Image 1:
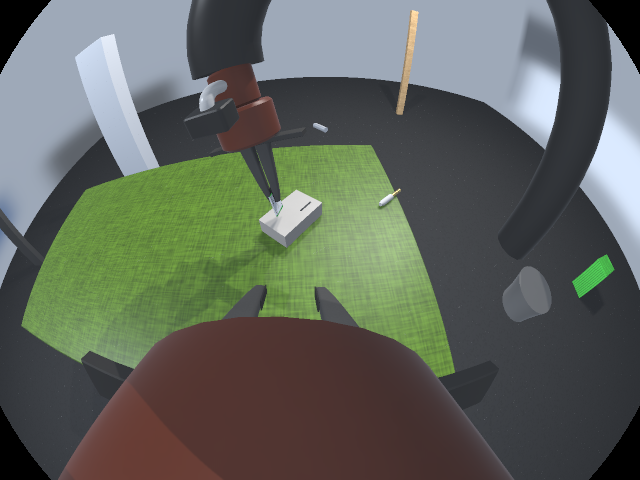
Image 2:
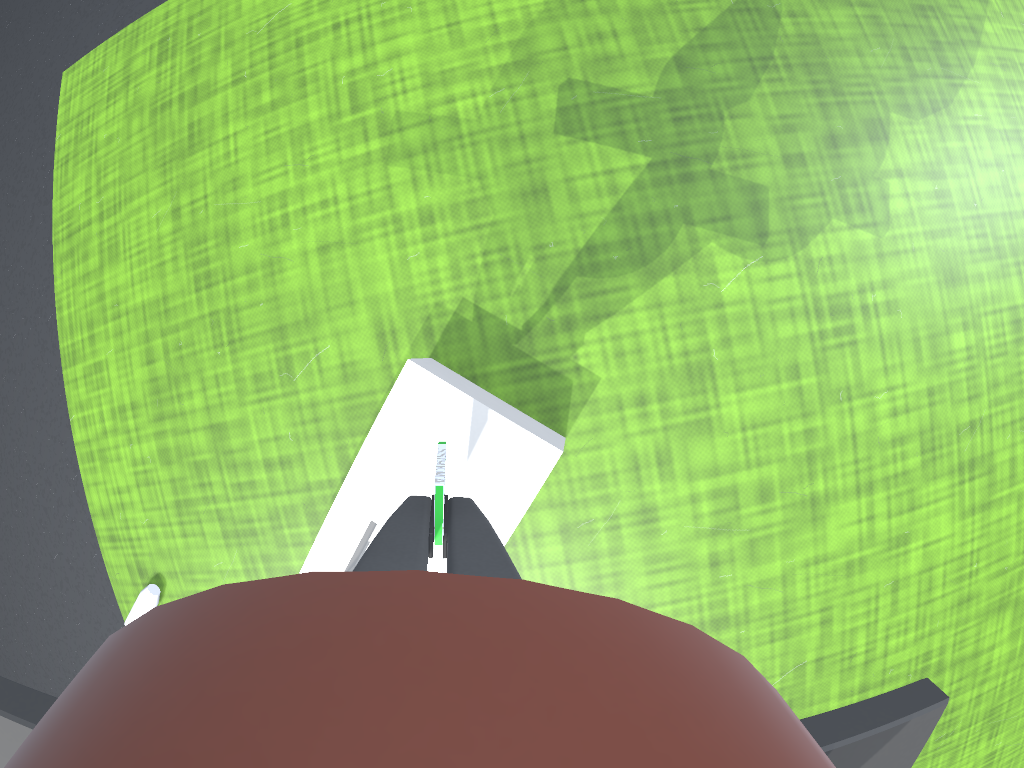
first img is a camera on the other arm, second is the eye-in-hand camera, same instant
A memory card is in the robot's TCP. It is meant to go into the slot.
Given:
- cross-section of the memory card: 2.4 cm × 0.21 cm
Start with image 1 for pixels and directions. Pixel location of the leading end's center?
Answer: (279,211)
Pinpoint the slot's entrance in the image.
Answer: (305,206)
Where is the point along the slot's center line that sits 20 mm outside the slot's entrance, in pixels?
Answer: (305,196)
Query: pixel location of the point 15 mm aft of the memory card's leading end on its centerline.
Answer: (276,202)
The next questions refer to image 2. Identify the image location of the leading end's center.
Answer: (441,483)
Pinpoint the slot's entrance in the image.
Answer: (359,552)
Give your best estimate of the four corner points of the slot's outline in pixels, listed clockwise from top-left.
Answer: (371,520), (379,525), (348,583), (340,578)
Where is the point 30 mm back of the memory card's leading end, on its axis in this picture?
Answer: (438,531)
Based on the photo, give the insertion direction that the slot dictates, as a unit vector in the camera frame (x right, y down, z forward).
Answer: [0.12, -0.06, 0.99]
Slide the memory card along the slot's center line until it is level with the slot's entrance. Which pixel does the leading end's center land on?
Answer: (452,472)
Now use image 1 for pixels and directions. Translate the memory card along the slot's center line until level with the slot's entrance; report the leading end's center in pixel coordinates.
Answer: (281,217)
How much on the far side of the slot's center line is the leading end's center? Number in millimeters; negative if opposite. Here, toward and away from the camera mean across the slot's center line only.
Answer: -17.9
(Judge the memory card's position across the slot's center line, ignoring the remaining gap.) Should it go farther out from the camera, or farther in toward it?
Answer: Farther out from the camera, 17.9 mm.
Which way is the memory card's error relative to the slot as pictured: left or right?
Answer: Left
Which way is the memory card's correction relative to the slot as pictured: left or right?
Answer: Right
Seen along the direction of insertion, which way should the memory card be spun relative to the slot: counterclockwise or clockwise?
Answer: It should be spun clockwise.
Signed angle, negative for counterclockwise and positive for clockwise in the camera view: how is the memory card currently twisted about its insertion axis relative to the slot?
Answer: -27°
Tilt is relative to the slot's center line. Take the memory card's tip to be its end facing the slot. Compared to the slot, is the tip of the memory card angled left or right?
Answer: Right.
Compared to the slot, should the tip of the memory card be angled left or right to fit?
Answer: Left.
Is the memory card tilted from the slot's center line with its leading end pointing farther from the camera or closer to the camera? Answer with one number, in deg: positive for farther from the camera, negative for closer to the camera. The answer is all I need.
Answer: -11
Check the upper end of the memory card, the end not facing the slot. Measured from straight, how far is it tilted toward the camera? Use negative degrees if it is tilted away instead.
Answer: -11°
